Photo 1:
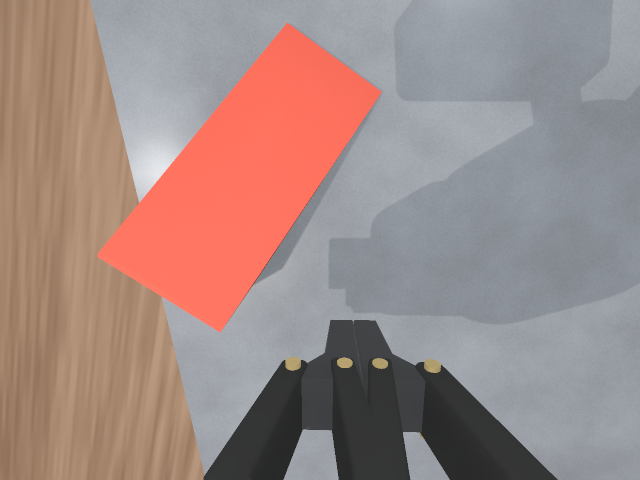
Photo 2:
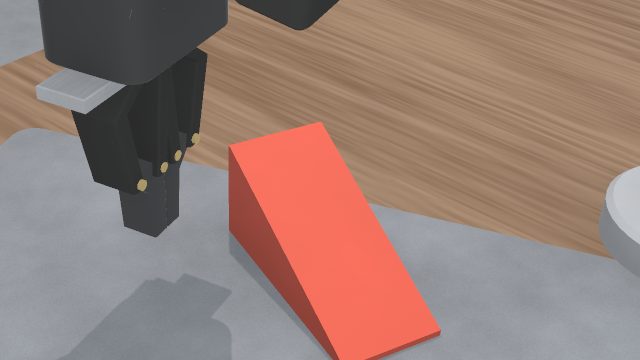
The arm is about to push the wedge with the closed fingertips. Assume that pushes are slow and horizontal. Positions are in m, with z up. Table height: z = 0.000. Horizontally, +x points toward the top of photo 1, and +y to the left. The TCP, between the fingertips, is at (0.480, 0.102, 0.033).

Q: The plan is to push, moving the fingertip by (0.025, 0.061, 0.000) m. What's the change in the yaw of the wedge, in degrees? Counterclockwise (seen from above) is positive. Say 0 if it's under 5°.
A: -28

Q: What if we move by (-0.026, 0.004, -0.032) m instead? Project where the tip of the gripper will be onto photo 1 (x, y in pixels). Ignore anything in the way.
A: (338, 355)

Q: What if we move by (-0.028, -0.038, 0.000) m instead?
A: (441, 403)
